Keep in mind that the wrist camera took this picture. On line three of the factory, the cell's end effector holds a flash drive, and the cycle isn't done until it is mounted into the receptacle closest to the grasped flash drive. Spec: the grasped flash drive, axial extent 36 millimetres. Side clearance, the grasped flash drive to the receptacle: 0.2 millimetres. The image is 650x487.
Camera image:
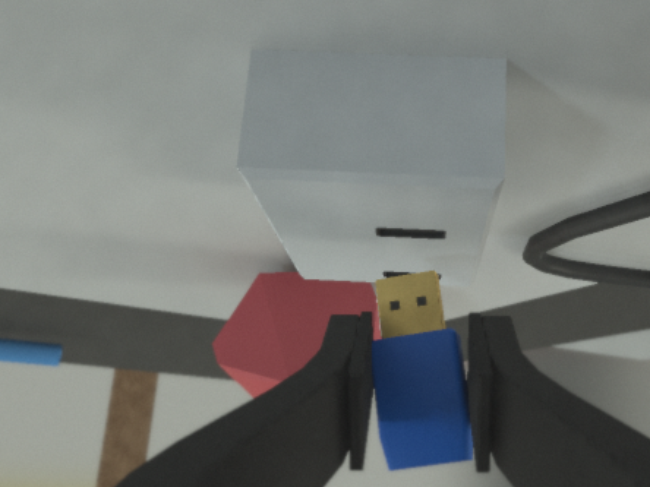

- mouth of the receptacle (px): (410, 233)
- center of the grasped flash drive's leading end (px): (406, 277)
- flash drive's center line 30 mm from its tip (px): (427, 432)
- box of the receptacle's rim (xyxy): [377, 228, 443, 238]
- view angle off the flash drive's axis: 77 degrees
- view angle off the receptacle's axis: 73 degrees
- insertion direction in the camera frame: [0.05, -0.95, 0.30]
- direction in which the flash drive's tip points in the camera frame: [-0.13, -0.95, 0.30]
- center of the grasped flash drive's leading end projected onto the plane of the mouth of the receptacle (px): (408, 244)
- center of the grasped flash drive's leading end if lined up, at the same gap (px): (409, 267)
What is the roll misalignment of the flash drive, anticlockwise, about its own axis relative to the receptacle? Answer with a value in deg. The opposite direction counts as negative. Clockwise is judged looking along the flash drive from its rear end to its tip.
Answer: 10
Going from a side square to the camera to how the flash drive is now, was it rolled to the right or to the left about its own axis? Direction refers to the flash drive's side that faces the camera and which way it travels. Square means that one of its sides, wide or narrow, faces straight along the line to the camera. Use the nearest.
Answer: left
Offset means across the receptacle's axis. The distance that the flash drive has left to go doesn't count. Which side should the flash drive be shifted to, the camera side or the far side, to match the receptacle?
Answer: The camera side, 7.8 mm.
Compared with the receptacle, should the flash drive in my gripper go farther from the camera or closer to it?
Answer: It should go closer to the camera.
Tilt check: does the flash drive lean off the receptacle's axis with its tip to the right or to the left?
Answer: left
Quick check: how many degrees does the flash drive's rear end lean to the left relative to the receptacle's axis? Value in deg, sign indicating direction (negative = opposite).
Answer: -10
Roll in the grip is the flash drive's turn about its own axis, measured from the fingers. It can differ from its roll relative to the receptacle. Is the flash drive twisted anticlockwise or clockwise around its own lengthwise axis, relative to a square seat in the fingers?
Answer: anticlockwise
